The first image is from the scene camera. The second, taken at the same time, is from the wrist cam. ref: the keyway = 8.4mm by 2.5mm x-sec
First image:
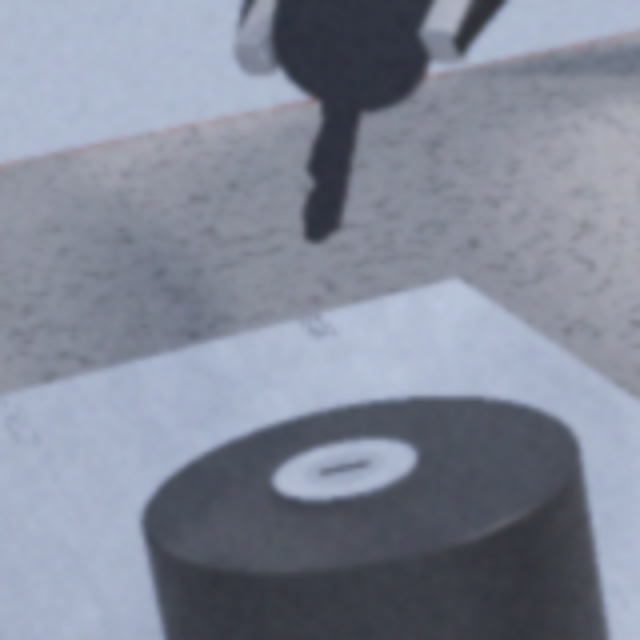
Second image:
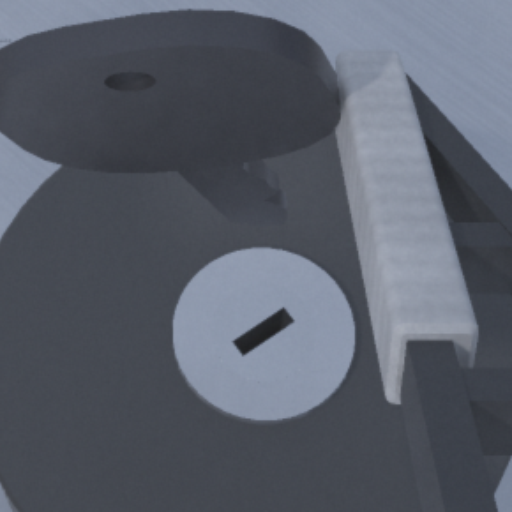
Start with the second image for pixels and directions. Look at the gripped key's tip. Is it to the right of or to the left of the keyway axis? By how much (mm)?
left, 0.5 mm
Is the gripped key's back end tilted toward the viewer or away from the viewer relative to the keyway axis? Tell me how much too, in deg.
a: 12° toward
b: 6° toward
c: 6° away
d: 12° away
a
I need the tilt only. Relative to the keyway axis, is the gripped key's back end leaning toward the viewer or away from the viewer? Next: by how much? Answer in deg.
toward, 12°
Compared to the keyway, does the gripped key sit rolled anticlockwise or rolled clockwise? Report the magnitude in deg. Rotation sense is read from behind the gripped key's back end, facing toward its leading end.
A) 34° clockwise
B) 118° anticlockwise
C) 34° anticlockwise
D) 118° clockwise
A
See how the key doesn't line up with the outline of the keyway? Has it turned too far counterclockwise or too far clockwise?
clockwise
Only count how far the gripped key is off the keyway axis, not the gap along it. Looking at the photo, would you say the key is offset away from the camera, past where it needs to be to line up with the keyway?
No
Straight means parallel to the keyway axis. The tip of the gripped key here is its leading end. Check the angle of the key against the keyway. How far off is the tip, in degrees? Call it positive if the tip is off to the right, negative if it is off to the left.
+16°
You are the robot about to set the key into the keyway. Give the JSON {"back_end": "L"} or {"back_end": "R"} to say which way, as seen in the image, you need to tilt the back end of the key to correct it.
{"back_end": "R"}
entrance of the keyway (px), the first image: [345, 468]
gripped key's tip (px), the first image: [314, 241]
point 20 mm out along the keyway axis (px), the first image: [324, 354]
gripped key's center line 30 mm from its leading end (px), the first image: [346, 62]
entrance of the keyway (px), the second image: [263, 331]
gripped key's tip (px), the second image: [273, 217]
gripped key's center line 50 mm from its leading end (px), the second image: [109, 42]
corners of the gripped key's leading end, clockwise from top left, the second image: [262, 210], [283, 207], [284, 224], [263, 226]
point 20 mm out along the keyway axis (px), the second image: [271, 271]
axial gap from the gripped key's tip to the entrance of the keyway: 38.8 mm
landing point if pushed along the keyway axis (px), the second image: [258, 343]
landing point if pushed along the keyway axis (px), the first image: [354, 464]
